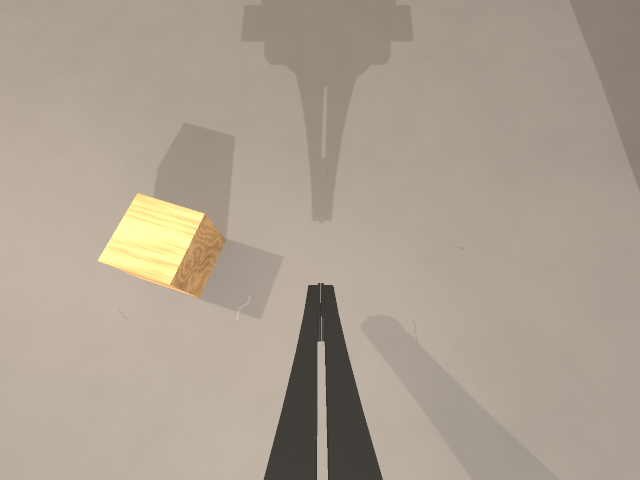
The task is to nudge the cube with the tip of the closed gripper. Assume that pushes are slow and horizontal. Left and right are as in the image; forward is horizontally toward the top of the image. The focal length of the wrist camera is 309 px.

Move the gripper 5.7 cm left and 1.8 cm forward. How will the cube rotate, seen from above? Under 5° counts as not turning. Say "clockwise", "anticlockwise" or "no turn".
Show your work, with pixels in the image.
The push goes from (320, 292) to (171, 245).
In the image, it goes mostly left.
The center of mass is at (170, 248). Projected to the push's height, it's at (159, 241).
The push's line passes through the center of mass.
Pushing left, through the center of mass, slides it with almost no turn.
Answer: no turn

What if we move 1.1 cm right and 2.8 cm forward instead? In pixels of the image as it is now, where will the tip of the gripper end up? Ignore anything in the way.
(348, 221)
